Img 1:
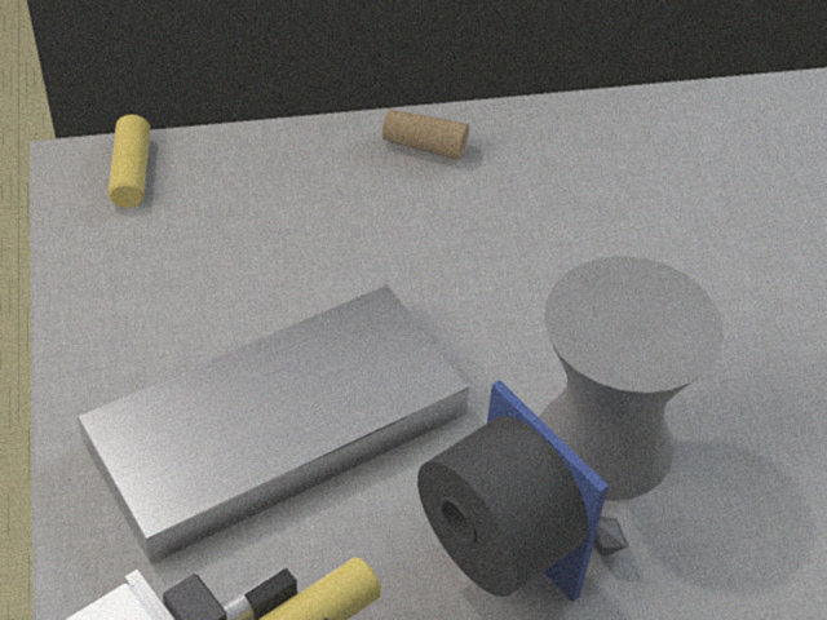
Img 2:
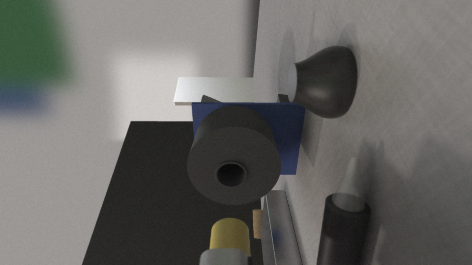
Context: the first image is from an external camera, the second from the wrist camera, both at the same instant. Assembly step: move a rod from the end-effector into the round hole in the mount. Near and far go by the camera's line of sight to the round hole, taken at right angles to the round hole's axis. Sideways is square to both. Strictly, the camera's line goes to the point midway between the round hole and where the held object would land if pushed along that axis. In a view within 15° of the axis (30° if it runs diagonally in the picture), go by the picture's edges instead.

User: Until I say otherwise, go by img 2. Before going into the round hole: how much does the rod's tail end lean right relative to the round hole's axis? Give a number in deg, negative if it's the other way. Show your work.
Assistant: Tip at (230, 229)
10 mm back along its center line: (229, 247)
If it were straight, that would be at (229, 247)
The difference has a component of 0.1 px right
At about 2.22 px/mm, that's 0.1 / 2.22 = 0.0 mm
Its tail end leans asin(0.0 / 10) = 0° that way
Final answer: 0
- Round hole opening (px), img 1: (456, 521)
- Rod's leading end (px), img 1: (368, 576)
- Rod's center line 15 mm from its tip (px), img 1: (336, 597)
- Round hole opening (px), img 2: (231, 175)
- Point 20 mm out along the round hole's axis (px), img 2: (230, 196)
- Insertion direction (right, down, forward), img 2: [-0.01, -0.44, 0.90]
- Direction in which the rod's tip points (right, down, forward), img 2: [-0.01, -0.44, 0.90]
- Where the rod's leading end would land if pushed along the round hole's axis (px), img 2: (231, 177)
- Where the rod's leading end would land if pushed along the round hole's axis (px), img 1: (454, 519)
